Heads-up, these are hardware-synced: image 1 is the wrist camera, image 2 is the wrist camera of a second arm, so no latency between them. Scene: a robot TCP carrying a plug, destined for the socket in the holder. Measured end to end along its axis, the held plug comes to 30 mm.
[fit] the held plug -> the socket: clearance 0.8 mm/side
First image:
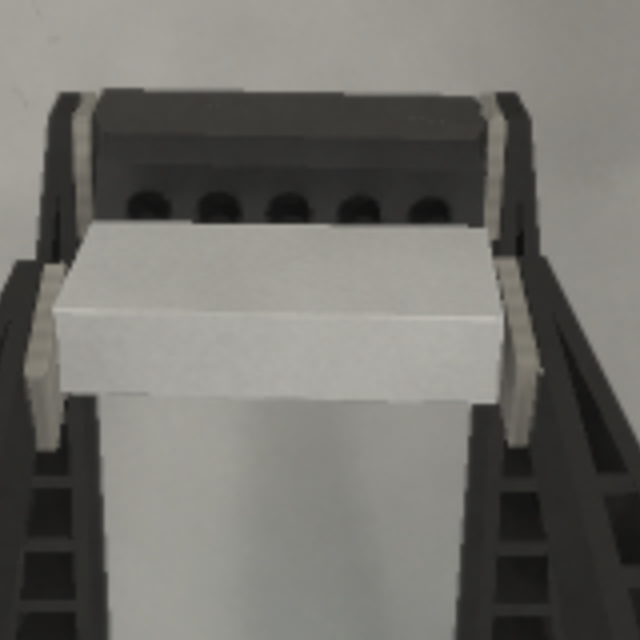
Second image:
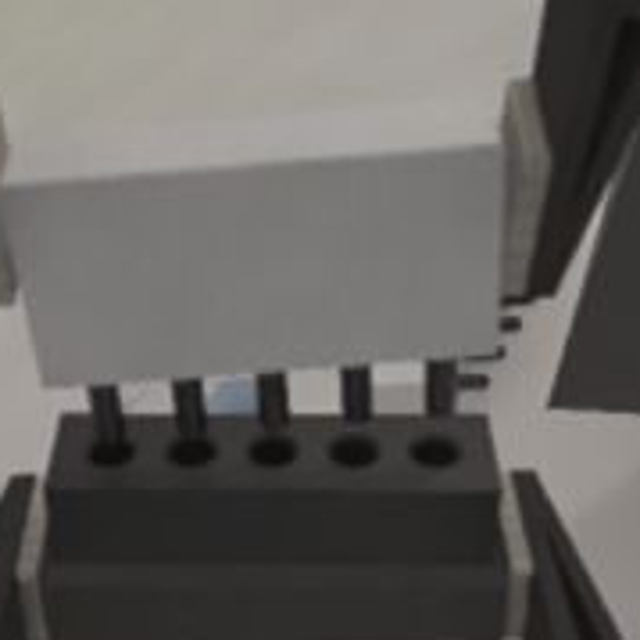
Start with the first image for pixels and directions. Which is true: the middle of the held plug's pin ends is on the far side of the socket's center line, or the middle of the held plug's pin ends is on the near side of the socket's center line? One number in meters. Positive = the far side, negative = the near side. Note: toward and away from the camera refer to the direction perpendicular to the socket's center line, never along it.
0.000

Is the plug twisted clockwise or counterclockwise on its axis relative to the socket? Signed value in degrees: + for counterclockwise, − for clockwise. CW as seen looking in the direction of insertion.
2

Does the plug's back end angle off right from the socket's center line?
No
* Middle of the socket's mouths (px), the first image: [289, 215]
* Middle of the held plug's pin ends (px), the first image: [292, 228]
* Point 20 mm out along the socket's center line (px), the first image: [292, 293]
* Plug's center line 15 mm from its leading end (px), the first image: [284, 288]
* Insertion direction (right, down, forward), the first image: [0.02, -0.37, 0.93]
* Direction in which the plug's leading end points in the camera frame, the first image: [0.08, -0.37, 0.93]
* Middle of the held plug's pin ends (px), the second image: [275, 421]
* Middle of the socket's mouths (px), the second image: [272, 449]
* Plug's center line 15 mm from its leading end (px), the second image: [262, 289]
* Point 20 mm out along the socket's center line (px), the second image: [271, 275]
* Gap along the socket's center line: 0.004 m
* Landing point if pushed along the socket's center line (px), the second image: [275, 450]
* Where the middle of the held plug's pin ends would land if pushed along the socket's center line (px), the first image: [291, 216]
